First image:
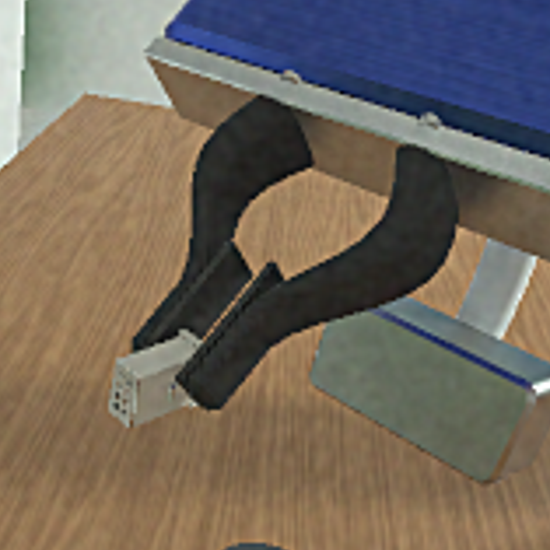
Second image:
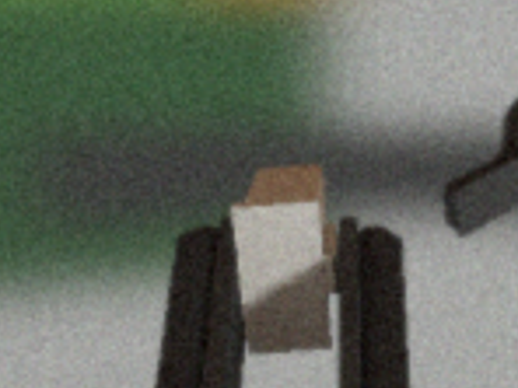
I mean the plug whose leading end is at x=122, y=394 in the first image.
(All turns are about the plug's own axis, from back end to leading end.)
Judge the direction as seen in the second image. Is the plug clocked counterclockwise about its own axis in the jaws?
Yes
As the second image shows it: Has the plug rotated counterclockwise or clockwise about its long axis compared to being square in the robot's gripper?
Counterclockwise
